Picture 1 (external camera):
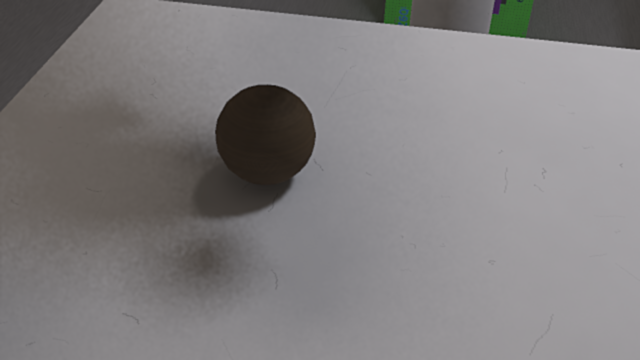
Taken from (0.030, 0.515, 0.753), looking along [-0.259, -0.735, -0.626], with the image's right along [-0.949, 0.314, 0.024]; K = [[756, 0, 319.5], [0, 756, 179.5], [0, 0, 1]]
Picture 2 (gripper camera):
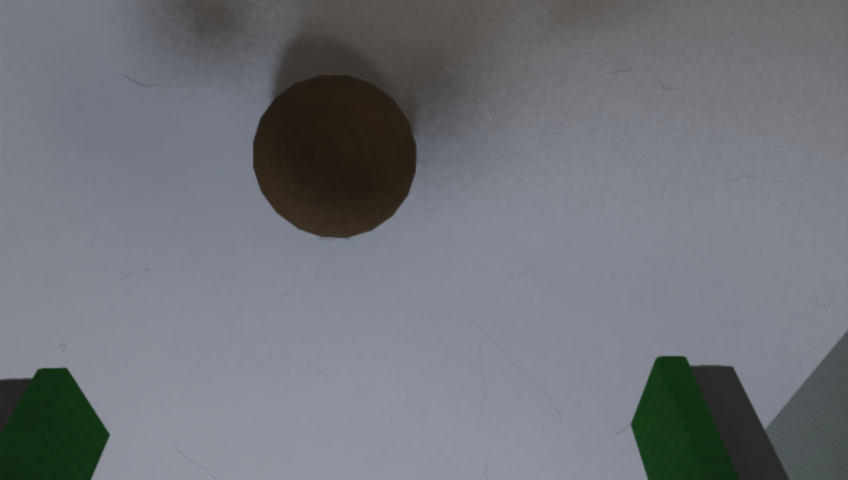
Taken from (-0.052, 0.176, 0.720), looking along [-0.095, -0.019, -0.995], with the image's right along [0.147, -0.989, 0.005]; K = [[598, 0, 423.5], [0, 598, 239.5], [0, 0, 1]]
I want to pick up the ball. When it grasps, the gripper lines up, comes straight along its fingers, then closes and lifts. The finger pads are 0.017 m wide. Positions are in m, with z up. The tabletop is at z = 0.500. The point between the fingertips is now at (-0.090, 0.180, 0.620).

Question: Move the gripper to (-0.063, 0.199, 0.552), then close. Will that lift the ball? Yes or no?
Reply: No

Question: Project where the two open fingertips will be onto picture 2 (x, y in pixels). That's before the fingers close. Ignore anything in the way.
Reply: (165, 212) and (504, 205)

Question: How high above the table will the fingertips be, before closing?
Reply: 0.052 m
